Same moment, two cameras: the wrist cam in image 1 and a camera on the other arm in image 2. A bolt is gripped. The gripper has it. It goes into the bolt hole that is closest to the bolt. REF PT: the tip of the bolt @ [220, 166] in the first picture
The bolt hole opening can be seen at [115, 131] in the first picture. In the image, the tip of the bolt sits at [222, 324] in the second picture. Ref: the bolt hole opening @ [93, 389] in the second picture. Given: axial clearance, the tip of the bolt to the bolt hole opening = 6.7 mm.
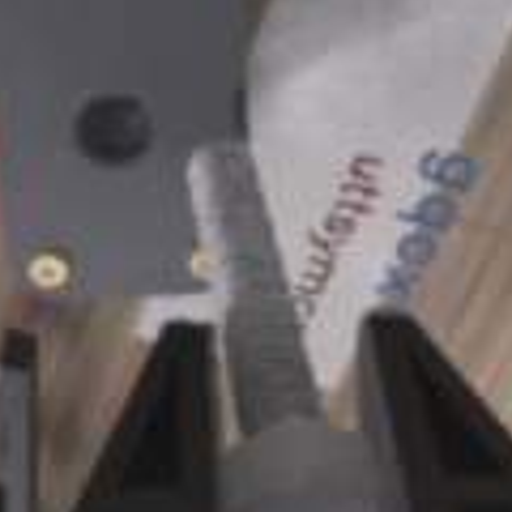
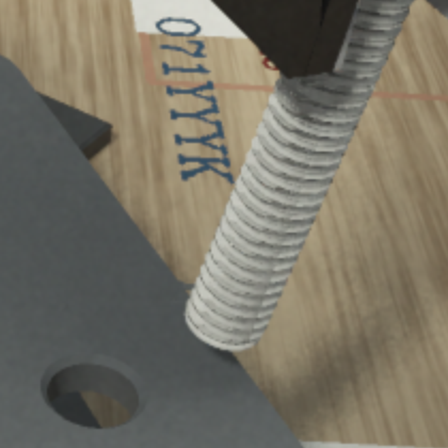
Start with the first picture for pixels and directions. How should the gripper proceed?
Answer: Swing the bolt's rear end 6° to the left and 4° toward the viewer, pivoting on its tip. Shift the bolt 12 mm to the left and 1 mm toward the viewer. Then push it straight in.
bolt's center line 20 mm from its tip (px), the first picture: [247, 277]
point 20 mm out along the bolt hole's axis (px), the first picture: [109, 223]
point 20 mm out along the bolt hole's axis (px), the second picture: [120, 231]
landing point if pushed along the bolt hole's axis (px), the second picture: [210, 374]
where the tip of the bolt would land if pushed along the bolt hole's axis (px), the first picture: [218, 137]

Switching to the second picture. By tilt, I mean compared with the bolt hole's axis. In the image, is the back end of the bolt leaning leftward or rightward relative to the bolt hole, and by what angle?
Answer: Rightward, 7°

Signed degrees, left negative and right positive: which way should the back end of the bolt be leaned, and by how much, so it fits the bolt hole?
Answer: -7°
